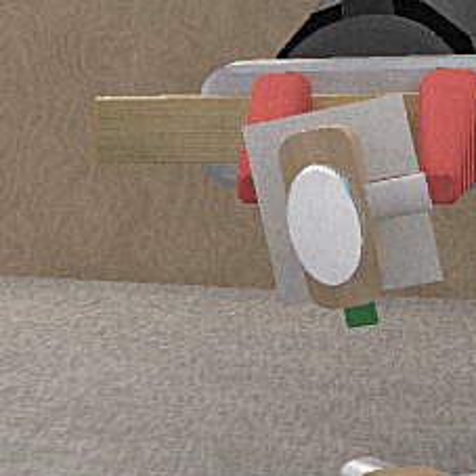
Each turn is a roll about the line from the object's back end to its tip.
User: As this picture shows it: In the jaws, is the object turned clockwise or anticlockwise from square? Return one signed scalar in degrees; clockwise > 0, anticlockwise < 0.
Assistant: -12
